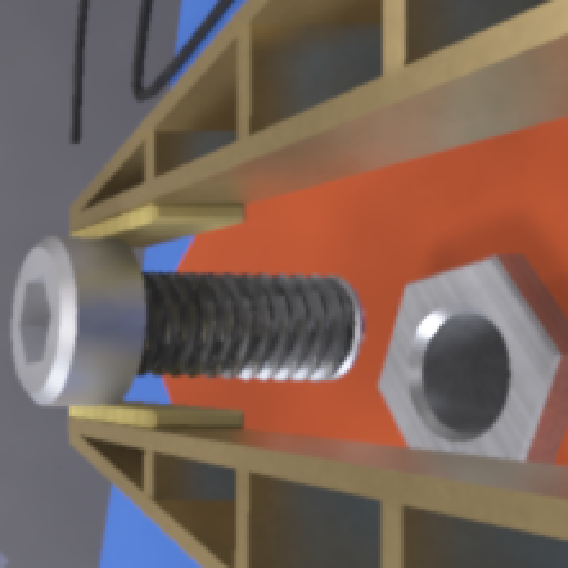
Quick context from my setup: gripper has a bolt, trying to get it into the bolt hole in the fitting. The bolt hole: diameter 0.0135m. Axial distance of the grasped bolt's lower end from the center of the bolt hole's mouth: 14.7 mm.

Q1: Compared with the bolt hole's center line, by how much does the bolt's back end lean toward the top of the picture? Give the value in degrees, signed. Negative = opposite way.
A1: 1
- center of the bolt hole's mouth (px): (455, 372)
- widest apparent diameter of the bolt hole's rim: 121 px
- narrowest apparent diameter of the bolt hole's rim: 90 px
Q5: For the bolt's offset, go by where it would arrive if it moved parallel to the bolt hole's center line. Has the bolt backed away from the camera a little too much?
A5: No
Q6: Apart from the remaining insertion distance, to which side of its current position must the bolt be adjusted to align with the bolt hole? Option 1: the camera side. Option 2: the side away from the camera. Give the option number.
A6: 2
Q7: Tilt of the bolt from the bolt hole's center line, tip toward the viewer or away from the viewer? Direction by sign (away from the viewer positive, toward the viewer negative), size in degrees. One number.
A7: 0
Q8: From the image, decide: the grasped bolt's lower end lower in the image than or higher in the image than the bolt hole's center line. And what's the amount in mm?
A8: higher, 5 mm
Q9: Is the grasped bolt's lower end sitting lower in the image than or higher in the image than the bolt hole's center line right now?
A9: higher
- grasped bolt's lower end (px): (332, 328)
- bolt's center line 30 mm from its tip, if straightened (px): (60, 327)
